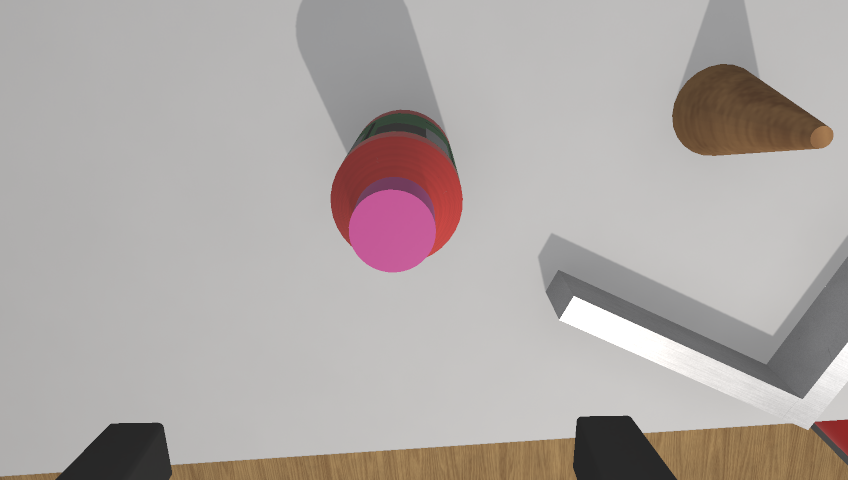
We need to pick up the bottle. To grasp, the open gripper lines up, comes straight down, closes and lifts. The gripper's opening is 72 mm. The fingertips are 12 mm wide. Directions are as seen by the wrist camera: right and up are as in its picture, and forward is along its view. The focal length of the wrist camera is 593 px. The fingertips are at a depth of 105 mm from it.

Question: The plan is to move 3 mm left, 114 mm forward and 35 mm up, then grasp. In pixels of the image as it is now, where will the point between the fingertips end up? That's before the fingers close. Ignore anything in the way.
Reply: [390, 244]

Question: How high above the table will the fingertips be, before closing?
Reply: 93 mm

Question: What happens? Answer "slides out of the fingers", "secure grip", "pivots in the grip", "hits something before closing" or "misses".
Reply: slides out of the fingers

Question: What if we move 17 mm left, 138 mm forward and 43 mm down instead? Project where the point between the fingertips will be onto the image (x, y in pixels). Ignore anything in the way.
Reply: [360, 434]
